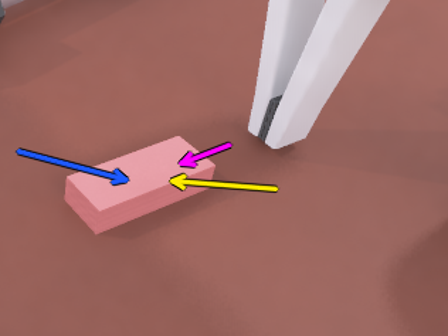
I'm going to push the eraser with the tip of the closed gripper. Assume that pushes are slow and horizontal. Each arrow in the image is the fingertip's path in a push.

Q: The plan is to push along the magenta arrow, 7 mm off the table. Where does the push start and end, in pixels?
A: From (229, 145) to (181, 163)

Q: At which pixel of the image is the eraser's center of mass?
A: (139, 182)

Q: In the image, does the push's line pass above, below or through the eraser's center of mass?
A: Through it

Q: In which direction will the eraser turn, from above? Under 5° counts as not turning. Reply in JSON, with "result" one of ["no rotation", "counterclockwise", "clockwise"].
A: {"result": "no rotation"}
